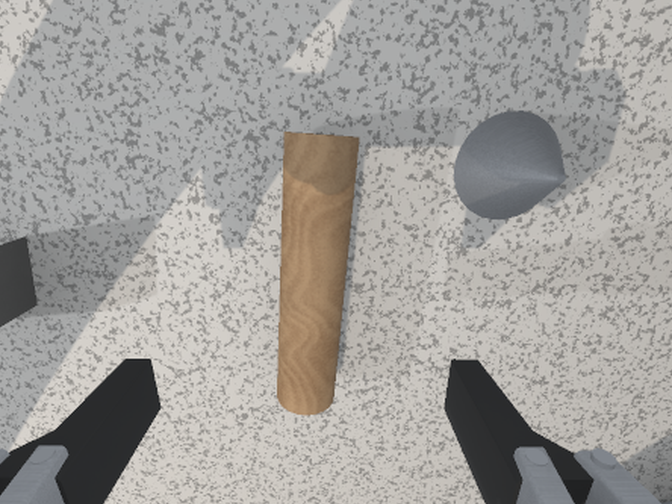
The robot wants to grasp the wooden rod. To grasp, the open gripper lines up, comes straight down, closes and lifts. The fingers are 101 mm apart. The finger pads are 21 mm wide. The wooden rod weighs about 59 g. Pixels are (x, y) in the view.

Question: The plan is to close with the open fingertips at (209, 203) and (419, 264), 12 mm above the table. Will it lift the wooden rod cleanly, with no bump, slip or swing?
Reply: Yes
